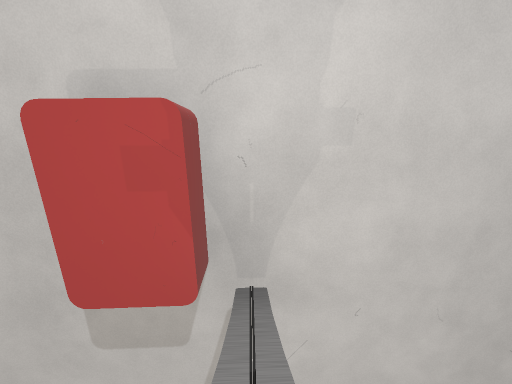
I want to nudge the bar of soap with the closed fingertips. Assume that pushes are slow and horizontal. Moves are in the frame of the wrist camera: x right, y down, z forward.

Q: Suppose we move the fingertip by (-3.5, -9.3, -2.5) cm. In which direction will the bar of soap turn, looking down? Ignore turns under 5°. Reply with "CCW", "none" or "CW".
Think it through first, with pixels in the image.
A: The push goes from (251, 294) to (158, 84).
In the image, it goes mostly up.
The center of mass is at (135, 205).
The push's line passes right of the center of mass.
Pushing up, right of the center of mass, turns it counterclockwise.
Answer: CCW

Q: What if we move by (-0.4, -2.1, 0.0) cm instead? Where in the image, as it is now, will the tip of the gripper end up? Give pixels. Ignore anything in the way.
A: (244, 252)
